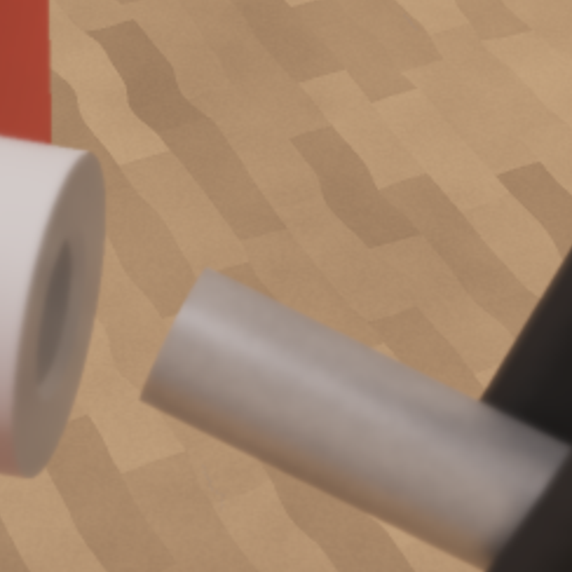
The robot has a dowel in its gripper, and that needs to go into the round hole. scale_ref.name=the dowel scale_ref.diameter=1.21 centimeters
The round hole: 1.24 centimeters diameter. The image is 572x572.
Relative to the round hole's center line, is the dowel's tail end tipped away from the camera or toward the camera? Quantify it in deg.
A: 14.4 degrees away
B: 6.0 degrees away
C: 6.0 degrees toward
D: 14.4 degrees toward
B
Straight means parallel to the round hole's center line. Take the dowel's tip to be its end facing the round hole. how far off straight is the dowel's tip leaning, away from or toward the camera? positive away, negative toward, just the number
-6.0°
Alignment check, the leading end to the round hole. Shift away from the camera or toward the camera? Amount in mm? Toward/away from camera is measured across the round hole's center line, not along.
away, 0.7 mm
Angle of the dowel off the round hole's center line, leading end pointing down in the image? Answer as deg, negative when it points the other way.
-16.5
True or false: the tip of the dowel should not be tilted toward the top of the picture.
True
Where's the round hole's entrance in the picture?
(61, 314)
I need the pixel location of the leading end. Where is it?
(173, 333)
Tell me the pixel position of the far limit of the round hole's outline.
(77, 316)
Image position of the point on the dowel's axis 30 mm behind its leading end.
(503, 496)
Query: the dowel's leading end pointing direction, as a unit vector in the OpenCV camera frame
[-0.90, -0.44, 0.02]
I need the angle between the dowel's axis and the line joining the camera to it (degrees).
86.3 degrees
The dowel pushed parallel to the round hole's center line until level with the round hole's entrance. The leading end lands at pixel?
(59, 314)
